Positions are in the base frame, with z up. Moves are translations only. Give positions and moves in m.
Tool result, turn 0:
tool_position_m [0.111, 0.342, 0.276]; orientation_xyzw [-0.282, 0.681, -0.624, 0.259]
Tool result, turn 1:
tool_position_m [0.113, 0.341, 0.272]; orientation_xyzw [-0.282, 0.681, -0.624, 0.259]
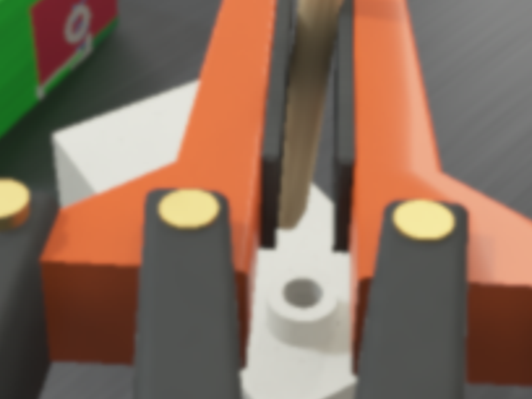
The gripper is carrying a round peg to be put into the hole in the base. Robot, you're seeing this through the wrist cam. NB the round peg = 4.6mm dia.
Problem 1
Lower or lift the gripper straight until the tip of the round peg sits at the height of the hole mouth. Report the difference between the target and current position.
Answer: [0.000, 0.000, -0.015]

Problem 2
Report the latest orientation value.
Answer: [-0.282, 0.681, -0.624, 0.259]
